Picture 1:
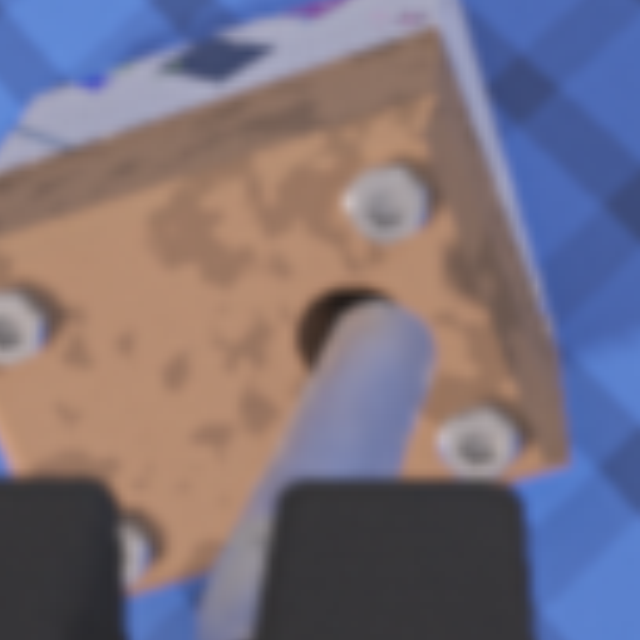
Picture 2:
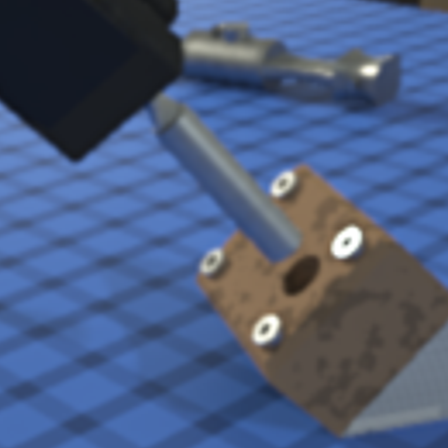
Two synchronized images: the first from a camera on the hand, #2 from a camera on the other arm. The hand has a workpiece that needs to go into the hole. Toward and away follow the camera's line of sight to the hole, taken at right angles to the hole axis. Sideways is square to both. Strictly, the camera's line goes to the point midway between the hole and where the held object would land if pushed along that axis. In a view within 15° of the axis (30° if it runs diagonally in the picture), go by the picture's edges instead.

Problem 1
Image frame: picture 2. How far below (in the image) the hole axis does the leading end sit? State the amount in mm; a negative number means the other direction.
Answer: -1.7
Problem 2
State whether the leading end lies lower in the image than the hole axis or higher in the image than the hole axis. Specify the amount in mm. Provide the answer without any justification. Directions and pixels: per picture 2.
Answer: higher, 1.7 mm
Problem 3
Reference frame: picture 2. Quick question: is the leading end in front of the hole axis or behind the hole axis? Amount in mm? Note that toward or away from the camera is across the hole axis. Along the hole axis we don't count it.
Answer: in front, 3.4 mm
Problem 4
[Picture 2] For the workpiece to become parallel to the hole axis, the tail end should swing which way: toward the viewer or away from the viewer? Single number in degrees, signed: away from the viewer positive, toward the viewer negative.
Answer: -6
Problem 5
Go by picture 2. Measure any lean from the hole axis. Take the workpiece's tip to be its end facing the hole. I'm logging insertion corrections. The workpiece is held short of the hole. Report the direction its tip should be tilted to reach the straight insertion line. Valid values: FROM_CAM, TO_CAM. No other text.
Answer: FROM_CAM
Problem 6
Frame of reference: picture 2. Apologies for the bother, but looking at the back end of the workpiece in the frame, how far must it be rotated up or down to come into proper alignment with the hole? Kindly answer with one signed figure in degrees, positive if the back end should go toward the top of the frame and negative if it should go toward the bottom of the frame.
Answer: -6°
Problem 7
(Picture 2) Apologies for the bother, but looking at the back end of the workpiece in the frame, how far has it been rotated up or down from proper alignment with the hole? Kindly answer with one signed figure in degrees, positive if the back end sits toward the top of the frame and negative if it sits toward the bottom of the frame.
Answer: +6°
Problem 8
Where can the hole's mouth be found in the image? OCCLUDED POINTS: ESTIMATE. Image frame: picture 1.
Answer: [353, 338]
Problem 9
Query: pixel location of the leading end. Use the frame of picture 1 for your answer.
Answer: [385, 348]
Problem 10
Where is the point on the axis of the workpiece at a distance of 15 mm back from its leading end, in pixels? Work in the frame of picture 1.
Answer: [342, 449]
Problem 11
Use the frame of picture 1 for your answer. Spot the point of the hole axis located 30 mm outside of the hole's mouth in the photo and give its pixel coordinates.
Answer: [325, 584]
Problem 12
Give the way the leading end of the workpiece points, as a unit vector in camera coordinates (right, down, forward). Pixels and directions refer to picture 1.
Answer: [0.17, -0.26, 0.95]
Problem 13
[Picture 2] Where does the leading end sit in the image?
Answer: [287, 249]
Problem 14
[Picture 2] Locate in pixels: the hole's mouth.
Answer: [300, 275]
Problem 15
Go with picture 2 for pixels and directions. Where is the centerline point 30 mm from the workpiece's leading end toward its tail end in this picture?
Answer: [167, 117]
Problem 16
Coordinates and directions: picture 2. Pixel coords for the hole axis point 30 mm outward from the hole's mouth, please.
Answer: [177, 167]
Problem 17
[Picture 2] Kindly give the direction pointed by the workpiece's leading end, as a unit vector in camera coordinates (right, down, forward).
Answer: [0.65, 0.69, 0.33]
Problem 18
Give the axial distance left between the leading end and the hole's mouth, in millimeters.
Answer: 7.3 mm
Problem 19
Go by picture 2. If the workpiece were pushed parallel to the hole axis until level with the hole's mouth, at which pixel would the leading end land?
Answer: [316, 274]
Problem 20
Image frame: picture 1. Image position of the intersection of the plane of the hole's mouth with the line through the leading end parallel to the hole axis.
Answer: [389, 301]
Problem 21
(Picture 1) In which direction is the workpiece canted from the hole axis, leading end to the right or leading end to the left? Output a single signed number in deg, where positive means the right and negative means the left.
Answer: 8
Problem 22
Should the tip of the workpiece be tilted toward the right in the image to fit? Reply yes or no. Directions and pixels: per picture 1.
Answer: no
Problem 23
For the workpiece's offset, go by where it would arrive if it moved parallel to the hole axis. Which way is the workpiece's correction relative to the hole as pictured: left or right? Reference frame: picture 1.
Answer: Left
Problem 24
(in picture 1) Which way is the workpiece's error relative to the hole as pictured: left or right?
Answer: Right
